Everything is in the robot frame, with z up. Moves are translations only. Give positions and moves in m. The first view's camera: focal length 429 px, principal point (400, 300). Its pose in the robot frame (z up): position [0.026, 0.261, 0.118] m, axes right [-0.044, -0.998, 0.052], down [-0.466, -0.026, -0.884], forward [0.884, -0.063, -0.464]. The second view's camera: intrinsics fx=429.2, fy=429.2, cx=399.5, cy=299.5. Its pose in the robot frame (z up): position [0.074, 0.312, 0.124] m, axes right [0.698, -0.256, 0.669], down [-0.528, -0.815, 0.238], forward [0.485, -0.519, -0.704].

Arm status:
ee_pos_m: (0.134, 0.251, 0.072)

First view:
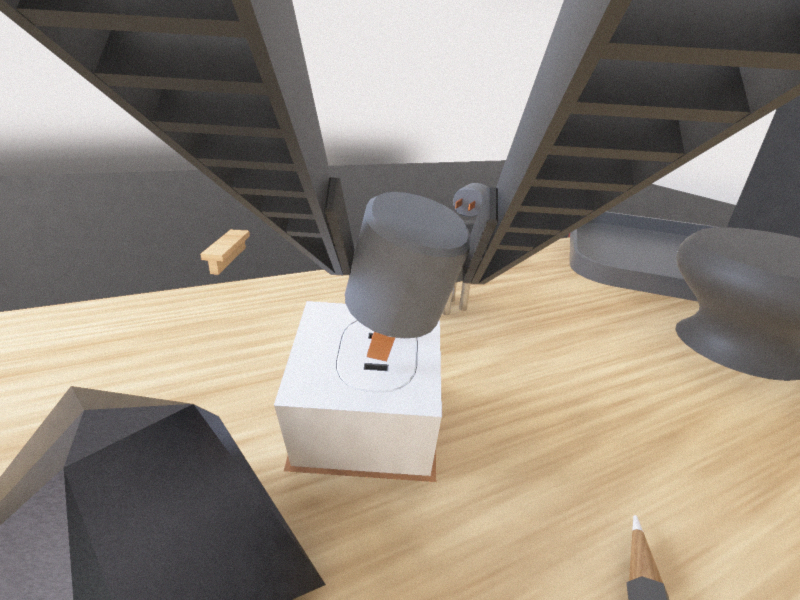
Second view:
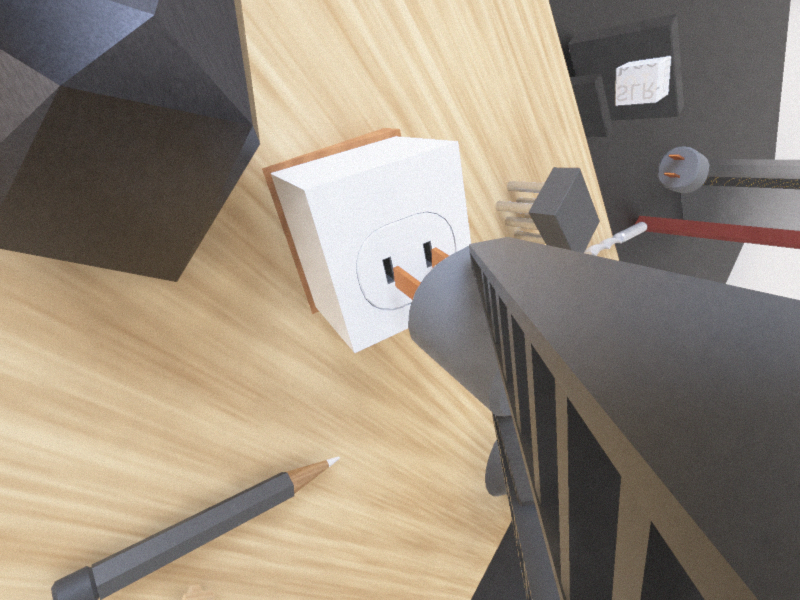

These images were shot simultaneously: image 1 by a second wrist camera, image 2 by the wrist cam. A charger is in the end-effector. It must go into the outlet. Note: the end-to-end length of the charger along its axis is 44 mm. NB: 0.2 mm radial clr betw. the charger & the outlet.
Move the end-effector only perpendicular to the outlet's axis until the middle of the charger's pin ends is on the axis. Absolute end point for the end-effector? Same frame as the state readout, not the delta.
(0.134, 0.251, 0.072)
